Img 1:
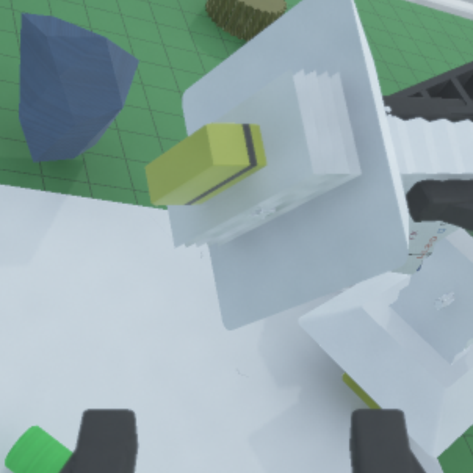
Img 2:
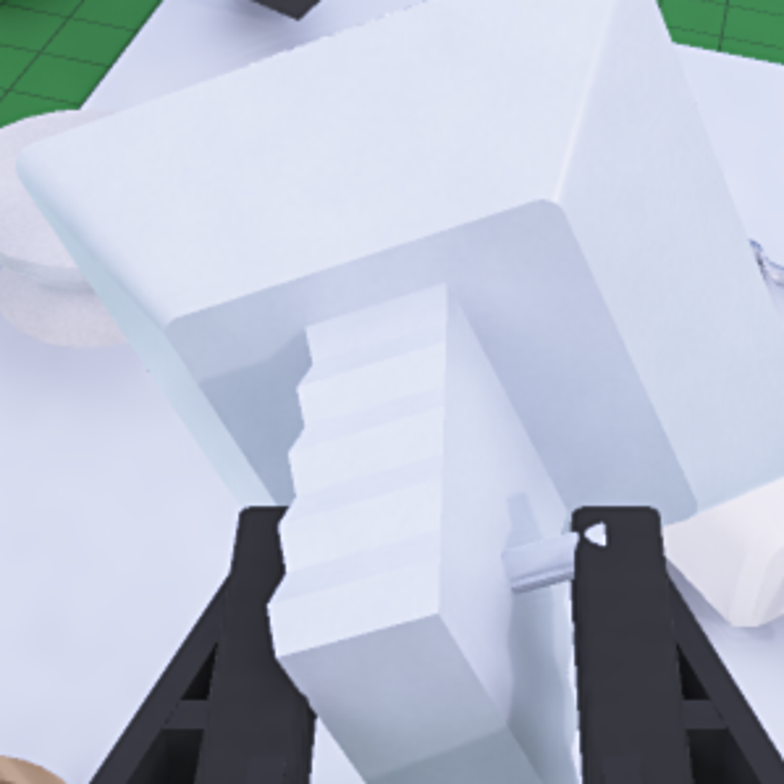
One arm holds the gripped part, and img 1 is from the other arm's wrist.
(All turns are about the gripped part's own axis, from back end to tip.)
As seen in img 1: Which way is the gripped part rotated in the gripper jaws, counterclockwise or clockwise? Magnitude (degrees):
Clockwise, 22°
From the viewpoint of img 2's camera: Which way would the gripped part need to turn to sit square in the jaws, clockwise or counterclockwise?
Clockwise
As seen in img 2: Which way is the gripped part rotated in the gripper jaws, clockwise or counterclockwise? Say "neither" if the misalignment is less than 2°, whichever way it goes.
Counterclockwise
